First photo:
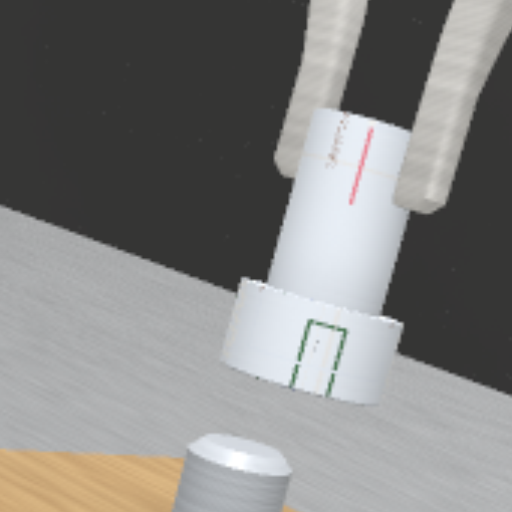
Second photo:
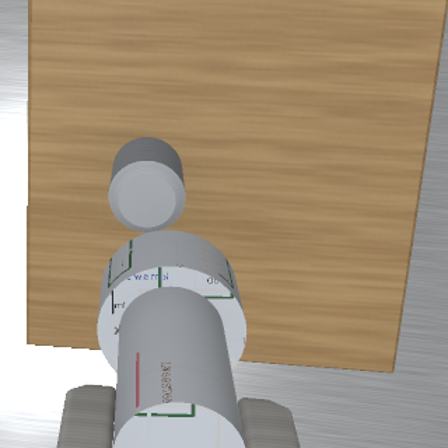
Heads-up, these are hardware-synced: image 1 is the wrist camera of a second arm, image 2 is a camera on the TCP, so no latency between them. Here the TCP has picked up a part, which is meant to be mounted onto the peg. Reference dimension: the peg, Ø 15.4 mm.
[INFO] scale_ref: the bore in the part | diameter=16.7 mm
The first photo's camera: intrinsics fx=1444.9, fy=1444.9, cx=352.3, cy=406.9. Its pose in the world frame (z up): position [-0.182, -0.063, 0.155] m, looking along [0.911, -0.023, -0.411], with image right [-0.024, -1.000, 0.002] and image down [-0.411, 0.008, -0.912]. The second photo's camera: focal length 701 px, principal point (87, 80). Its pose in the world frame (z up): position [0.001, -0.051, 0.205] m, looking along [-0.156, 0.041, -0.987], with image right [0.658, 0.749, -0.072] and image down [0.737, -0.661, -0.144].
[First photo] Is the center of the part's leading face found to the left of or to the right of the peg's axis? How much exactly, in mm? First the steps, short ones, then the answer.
Leading end at (300, 383), peg at (243, 445)
Gap along the axis ≈ 9.0 mm
Pushed straight on, it lands at (285, 439)
Its miss has a component of 38.9 px to the right
Scale that way ≈ 6.74 px/mm
Offset = 38.9 / 6.74 = 5.8 mm
Answer: 5.8 mm right
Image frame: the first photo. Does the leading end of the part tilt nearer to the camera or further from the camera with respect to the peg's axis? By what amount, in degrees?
2 degrees nearer
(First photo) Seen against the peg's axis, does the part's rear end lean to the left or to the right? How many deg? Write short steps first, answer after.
Leading end at (300, 383)
30 mm back along its center line: (353, 192)
If it were straight, that would be at (350, 191)
The difference has a component of 3.4 px to the right
At about 6.66 px/mm, that's 3.4 / 6.66 = 0.5 mm
Its rear end leans asin(0.5 / 30) = 1° that way, so its leading end points to the left
Answer: 1 degree right
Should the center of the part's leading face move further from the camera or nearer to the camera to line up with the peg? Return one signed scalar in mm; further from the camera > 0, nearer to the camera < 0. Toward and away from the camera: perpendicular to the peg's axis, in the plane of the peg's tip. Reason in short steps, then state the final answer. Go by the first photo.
The first photo: leading end at (300, 383), peg at (243, 445)
The second photo: leading end at (168, 290), peg at (146, 200)
Let g be the gap along the axis, d the offset away from the first photo's camera, and s the offset to the right in the first photo
s ≈ 5.8 mm
In the first photo it looks 11.3 mm out along the axis: 0.98 g + 0.18 d = 11.3
In the second photo it looks 4.4 mm across the axis (right is positive): 0.65 d - 0.76 s = 4.4
Solving: g = 9.0 mm, d = 13.6 mm
Answer: -13.6
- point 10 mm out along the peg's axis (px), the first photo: (260, 379)
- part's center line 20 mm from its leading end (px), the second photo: (173, 359)
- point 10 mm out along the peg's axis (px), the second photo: (146, 222)
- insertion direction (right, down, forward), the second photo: [0.09, -0.23, 0.97]
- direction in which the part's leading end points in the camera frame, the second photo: [0.08, -0.27, 0.96]
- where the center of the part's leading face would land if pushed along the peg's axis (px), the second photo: (167, 266)
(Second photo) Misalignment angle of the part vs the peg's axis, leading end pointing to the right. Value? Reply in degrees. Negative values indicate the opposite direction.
-1
